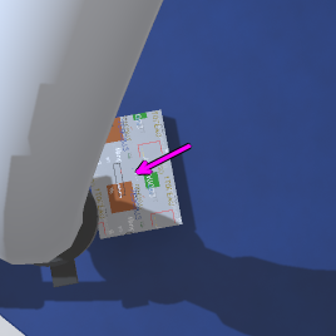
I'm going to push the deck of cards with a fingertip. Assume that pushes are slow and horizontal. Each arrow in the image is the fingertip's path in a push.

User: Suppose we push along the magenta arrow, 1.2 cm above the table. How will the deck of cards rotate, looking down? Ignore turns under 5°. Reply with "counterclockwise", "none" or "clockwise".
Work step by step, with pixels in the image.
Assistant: The push goes from (189, 146) to (138, 171).
In the image, it goes mostly left.
The center of mass is at (130, 175).
The push's line passes through the center of mass.
Pushing left, through the center of mass, slides it with almost no turn.
Answer: none
